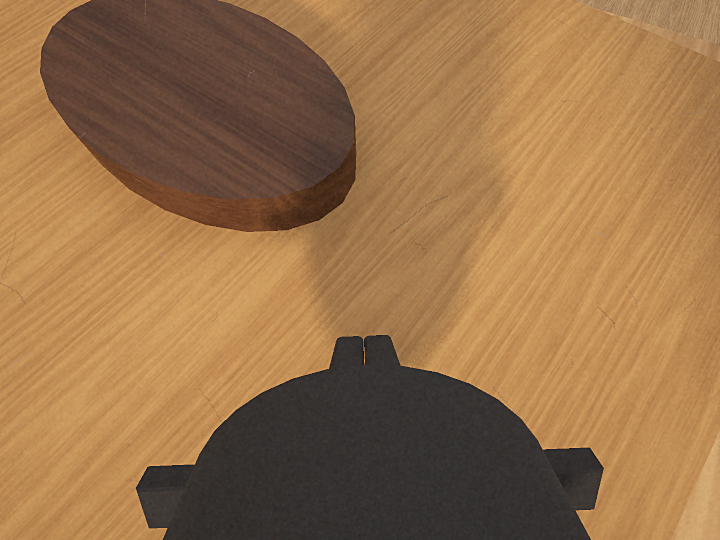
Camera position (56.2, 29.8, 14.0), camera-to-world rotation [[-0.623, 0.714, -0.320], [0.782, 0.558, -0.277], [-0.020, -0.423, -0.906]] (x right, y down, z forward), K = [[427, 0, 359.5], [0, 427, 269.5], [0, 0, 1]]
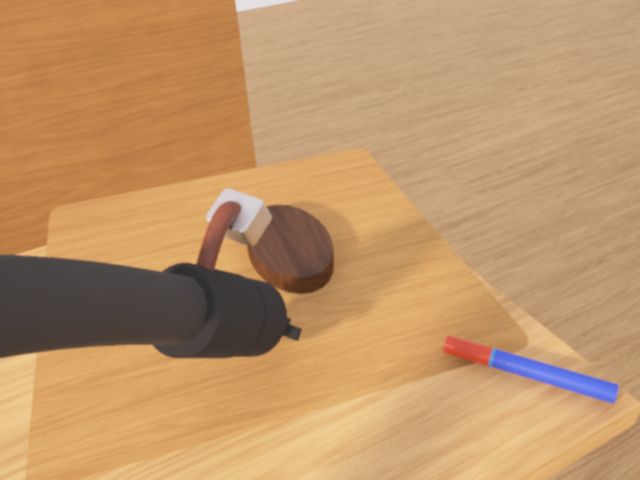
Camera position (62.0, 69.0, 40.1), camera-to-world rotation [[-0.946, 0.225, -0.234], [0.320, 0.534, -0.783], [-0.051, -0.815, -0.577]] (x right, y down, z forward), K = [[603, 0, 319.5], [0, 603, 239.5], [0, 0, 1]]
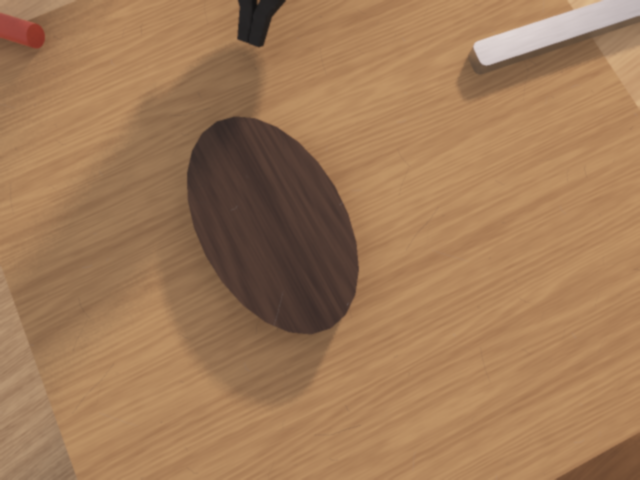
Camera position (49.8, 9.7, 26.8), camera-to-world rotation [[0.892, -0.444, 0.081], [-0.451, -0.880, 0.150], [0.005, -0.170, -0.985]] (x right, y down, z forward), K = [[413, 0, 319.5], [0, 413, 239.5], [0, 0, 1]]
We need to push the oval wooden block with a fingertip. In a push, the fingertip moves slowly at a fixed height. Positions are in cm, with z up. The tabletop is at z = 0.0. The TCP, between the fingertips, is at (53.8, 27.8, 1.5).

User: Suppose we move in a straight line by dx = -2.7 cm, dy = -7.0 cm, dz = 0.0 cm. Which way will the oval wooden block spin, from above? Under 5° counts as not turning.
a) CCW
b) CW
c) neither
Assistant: c

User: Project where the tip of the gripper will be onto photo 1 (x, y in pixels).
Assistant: (258, 175)
